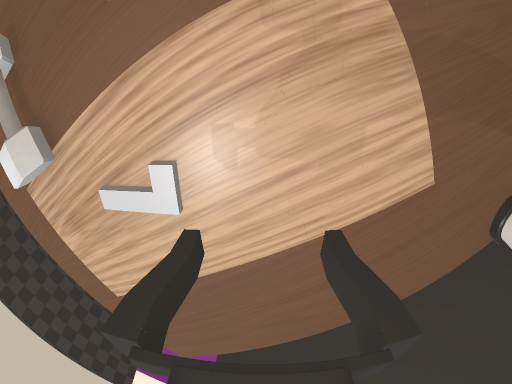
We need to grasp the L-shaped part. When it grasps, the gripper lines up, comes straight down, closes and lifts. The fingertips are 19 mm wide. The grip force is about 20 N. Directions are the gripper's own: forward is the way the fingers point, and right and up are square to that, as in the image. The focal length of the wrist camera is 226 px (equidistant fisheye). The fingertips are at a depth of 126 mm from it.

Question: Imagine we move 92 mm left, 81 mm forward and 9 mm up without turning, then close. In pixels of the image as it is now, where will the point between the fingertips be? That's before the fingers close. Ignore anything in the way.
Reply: (162, 173)

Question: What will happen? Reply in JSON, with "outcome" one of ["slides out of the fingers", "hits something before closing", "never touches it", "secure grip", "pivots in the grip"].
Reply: {"outcome": "secure grip"}

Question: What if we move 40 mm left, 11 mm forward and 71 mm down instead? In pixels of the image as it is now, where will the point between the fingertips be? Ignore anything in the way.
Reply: (213, 297)

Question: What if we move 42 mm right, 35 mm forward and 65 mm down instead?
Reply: (309, 271)
